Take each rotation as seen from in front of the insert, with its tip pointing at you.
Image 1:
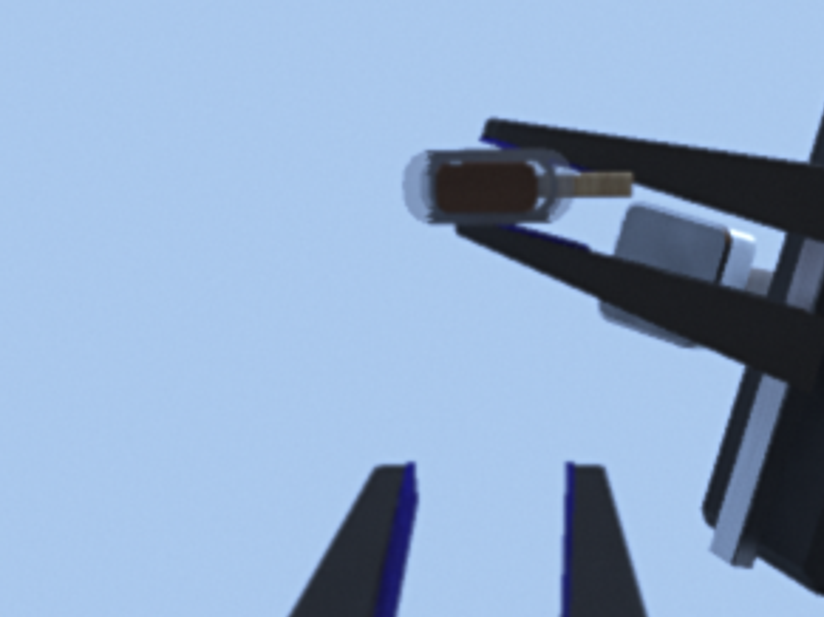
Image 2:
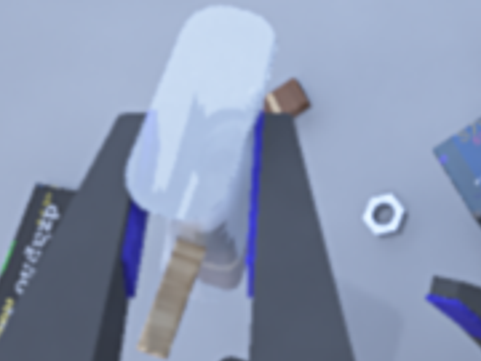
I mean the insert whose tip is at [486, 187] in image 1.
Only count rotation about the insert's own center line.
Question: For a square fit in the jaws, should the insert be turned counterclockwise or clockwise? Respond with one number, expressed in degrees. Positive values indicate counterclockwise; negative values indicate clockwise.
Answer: -17
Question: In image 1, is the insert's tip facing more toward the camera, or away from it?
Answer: Toward
